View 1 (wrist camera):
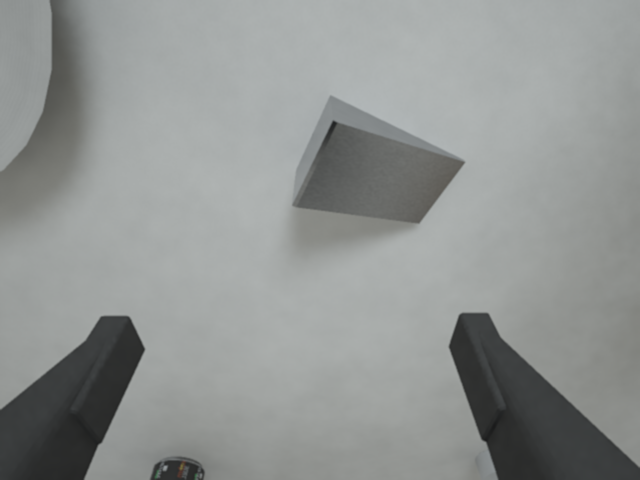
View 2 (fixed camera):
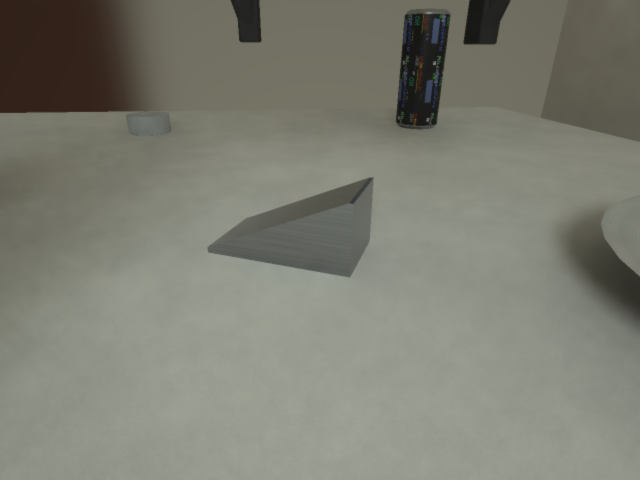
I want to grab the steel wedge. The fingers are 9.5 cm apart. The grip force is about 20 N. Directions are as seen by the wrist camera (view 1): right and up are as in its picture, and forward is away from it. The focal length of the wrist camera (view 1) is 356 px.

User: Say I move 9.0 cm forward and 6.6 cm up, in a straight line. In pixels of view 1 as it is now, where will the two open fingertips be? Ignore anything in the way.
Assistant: (220, 171) and (391, 169)

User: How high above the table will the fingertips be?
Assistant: -1.8 cm

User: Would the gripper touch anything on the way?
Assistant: Yes.

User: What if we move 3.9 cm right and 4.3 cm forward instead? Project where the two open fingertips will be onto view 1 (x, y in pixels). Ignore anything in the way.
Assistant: (283, 306) and (508, 304)

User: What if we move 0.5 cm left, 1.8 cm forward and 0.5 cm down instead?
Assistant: (151, 332) and (420, 330)
